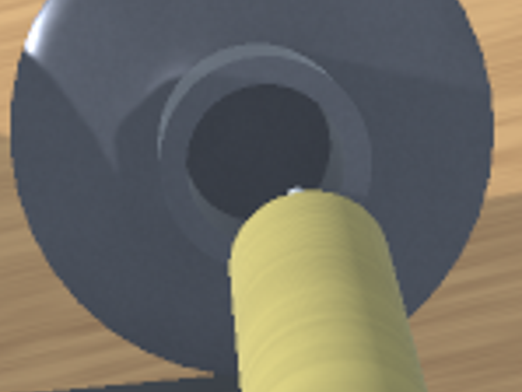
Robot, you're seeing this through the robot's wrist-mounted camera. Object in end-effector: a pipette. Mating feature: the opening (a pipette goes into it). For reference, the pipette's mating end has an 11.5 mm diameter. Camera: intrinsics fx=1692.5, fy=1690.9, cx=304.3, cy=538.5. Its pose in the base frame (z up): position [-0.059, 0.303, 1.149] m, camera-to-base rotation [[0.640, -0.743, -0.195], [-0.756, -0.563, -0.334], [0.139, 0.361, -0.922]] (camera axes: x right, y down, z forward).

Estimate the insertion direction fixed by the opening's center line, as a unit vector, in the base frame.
[0.02, -0.05, -1.00]

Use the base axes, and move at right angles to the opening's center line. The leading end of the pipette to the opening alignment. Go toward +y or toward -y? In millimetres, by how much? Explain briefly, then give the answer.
Move to the right ≈ -3.2 mm, along [0.64, -0.76, 0.05]
Move toward the bottom of the picture ≈ -2.9 mm, along [-0.76, -0.64, 0.01]
y: -3.2 × -0.76 + -2.9 × -0.64 = 4.3 mm
Answer: 4.3 mm +y

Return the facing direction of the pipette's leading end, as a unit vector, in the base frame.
[0.21, 0.10, -0.97]

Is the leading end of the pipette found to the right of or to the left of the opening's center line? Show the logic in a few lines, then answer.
Leading end at (297, 197), opening at (266, 166)
Gap along the axis ≈ 4.6 mm
Pushed straight in, it lands at (293, 191)
Its miss has a component of 27.8 px to the right
Scale that way ≈ 8.65 px/mm
Offset = 27.8 / 8.65 = 3.2 mm
Answer: right

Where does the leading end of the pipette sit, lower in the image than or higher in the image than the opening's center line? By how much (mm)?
2.9 mm lower

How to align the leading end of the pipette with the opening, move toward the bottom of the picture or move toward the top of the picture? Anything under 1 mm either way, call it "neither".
up

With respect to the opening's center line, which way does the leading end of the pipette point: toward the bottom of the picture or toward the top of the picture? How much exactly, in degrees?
14° up

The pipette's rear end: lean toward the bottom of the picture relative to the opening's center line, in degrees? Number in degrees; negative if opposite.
14

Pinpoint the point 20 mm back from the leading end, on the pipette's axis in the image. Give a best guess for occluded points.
(311, 275)

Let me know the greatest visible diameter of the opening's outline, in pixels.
161

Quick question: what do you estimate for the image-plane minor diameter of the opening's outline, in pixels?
158

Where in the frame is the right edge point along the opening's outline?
(345, 165)

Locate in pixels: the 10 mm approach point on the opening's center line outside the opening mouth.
(272, 179)

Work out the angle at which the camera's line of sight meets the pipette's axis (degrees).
24

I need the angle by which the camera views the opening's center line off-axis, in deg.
9

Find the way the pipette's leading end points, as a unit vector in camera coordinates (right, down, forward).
[-0.08, -0.57, 0.82]

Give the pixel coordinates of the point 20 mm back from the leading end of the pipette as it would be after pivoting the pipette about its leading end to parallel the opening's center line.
(313, 229)

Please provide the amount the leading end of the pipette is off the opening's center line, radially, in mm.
4.3
